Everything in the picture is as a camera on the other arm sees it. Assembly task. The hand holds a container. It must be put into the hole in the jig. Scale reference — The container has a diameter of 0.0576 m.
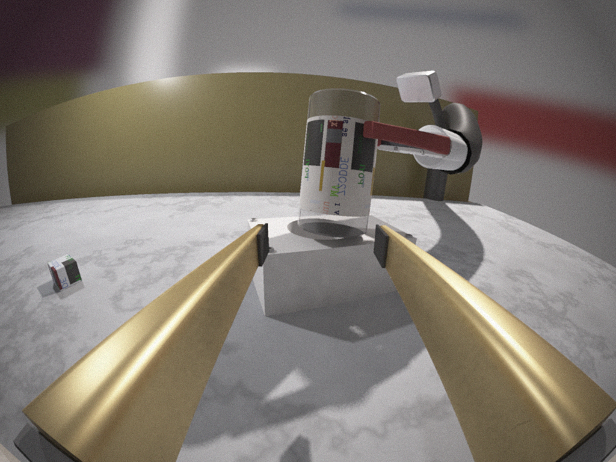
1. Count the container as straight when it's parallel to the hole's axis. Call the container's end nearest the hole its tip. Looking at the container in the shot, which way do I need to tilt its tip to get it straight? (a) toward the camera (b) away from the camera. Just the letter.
b
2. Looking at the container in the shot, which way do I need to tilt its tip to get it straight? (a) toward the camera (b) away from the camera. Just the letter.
b
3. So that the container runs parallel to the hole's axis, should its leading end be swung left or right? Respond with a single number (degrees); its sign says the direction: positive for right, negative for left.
1.9
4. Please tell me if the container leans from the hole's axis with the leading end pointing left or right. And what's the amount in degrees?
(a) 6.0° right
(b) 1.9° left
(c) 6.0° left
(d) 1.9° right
b
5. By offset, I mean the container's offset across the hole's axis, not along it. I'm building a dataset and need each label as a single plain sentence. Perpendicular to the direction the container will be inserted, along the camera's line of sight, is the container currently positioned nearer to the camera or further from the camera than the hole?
It is positioned nearer to the camera.
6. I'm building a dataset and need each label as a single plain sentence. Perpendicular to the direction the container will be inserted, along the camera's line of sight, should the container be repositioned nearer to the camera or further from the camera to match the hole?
It should be repositioned further from the camera.
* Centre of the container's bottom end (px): (332, 229)
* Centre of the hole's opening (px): (319, 227)
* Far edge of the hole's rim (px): (321, 218)
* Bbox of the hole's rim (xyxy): [287, 218, 352, 239]
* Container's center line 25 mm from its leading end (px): (335, 199)
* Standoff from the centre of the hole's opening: 5.1 mm
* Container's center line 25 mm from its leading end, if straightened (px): (334, 199)
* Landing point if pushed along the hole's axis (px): (331, 234)
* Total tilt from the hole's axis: 6.5°
